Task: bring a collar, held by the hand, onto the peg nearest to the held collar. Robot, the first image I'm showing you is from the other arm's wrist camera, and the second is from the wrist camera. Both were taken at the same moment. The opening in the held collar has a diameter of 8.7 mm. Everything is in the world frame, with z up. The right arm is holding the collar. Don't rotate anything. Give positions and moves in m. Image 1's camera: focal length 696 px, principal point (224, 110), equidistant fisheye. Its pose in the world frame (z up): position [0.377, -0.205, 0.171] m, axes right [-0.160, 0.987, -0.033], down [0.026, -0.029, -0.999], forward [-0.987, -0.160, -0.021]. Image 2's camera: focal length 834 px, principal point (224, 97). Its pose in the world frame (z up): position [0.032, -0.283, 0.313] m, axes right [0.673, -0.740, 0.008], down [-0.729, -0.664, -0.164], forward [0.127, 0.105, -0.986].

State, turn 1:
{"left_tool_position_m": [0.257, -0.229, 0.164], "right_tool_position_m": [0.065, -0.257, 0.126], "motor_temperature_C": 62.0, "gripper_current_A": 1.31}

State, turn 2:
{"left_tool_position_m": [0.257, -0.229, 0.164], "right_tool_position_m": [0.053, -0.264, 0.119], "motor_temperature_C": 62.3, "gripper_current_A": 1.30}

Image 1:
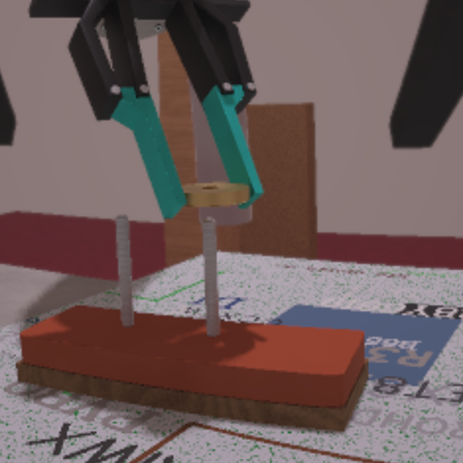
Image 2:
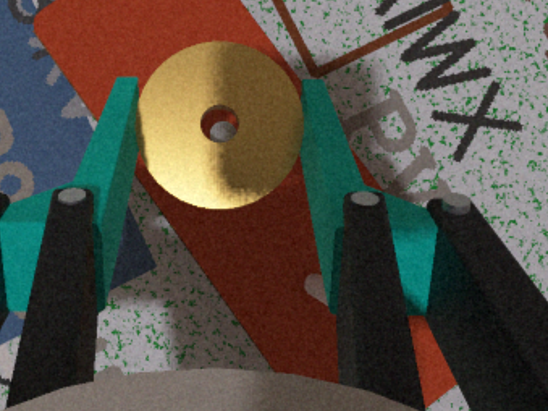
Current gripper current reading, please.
1.30 A

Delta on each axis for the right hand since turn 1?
[-0.012, -0.007, -0.007]
